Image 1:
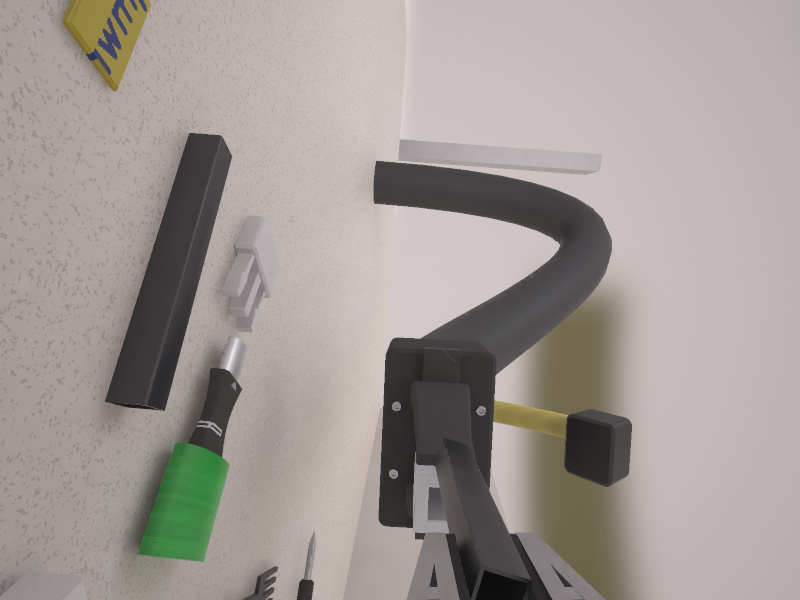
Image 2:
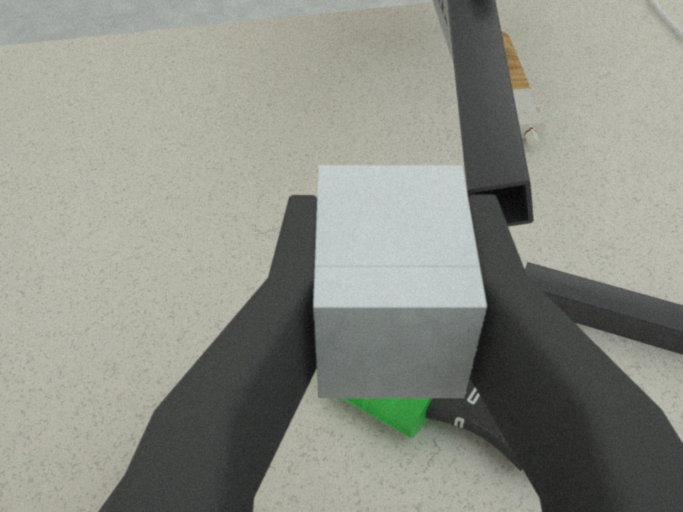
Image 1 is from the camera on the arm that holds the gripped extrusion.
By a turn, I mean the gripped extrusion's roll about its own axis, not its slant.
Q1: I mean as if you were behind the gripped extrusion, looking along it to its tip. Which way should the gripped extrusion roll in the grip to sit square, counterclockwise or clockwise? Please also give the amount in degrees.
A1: 17° counterclockwise
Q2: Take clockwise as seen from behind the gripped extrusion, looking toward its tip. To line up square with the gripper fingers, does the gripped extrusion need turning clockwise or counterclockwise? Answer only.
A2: Counterclockwise
